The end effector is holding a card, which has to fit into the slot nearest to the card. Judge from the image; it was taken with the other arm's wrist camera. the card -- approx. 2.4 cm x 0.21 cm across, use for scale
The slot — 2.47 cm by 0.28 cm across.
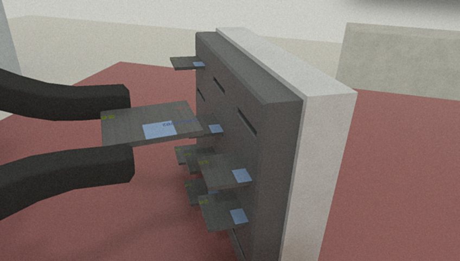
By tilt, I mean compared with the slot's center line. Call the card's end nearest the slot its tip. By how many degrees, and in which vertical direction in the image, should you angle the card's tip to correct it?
3.2° down
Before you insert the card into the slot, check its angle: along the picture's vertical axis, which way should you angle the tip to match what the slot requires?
Down
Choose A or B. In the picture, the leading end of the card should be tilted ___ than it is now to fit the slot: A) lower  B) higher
A
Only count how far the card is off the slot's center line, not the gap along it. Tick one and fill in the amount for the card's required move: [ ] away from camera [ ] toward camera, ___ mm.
Away from camera, 15.4 mm
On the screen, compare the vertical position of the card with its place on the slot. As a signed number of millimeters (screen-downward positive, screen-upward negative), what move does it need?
+4.1 mm
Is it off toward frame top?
Yes
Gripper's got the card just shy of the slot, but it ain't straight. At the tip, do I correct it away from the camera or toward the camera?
Toward
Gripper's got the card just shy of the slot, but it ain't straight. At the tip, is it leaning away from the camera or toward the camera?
Away
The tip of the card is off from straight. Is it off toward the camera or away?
away
